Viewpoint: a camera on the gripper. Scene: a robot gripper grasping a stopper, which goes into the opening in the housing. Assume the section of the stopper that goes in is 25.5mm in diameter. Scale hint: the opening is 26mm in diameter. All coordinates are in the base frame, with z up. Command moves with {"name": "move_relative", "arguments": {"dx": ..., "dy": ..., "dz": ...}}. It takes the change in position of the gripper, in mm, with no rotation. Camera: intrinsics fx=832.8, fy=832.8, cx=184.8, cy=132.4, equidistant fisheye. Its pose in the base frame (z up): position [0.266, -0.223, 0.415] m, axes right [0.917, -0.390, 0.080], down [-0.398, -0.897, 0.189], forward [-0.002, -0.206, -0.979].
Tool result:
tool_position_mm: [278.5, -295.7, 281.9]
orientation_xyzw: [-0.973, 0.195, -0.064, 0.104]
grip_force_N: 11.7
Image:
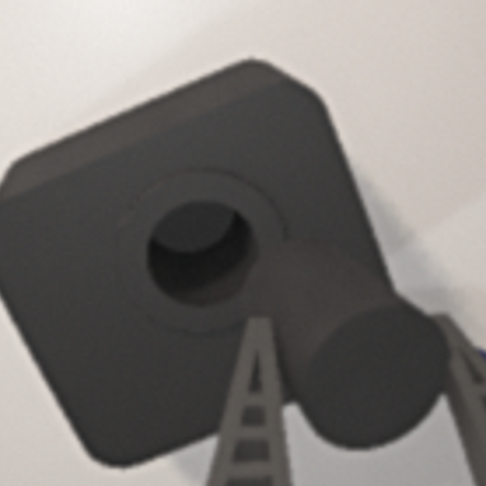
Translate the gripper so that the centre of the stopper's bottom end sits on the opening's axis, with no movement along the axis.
{"name": "move_relative", "arguments": {"dx": -15.6, "dy": 7.2, "dz": 0.0}}
